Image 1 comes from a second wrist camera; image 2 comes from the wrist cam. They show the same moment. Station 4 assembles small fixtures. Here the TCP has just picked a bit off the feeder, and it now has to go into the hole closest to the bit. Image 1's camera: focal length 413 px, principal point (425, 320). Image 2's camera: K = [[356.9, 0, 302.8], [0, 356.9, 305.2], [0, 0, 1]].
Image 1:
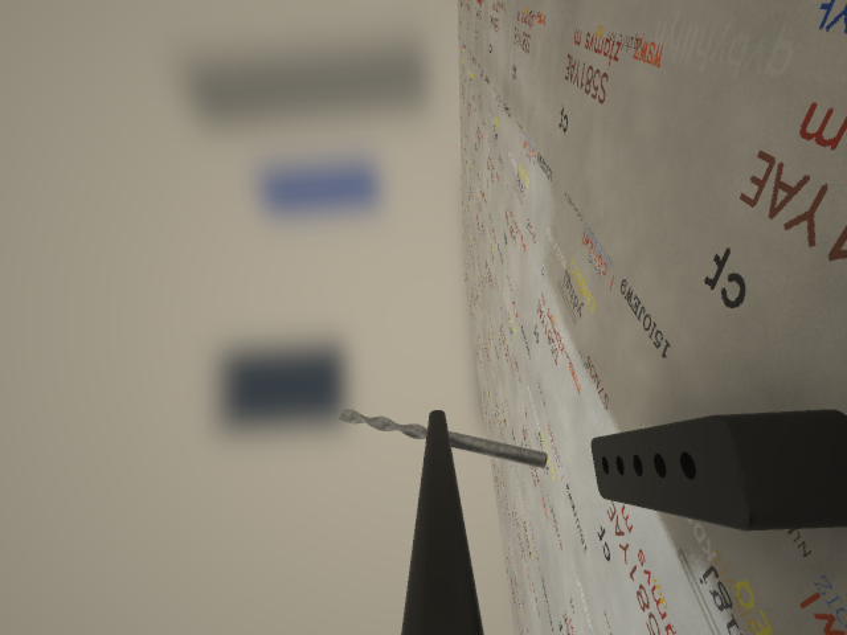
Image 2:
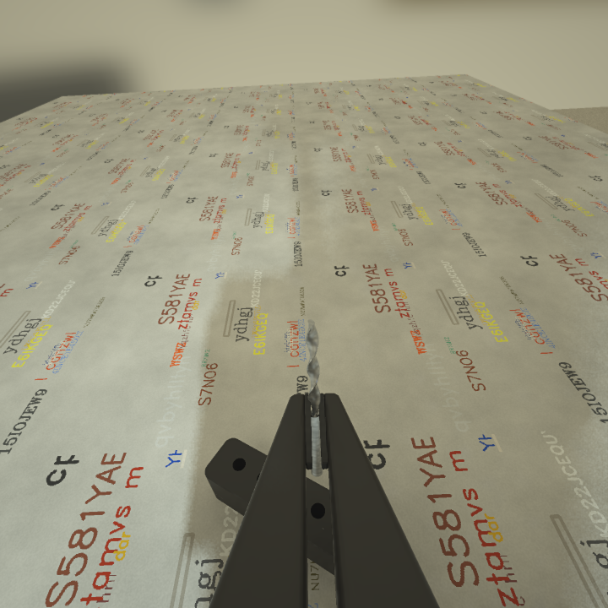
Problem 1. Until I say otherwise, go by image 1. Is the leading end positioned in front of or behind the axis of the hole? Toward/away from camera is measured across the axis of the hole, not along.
behind
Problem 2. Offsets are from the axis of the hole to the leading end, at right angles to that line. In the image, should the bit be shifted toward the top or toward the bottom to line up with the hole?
Toward the bottom
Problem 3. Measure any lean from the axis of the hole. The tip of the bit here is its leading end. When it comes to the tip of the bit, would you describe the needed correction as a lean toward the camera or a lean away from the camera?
Away
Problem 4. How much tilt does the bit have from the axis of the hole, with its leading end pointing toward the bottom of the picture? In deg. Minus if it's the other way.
16
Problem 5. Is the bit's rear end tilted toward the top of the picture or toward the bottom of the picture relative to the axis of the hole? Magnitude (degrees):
up, 16°
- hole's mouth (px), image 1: (659, 465)
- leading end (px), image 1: (546, 461)
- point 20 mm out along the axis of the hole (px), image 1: (580, 469)
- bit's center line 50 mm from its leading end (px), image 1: (371, 421)
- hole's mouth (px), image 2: (317, 510)
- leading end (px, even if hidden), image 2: (317, 472)
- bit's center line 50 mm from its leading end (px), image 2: (312, 350)
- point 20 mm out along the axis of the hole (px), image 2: (317, 489)
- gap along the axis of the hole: 28.1 mm
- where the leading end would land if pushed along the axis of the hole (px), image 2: (318, 503)
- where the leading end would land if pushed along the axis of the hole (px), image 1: (655, 455)
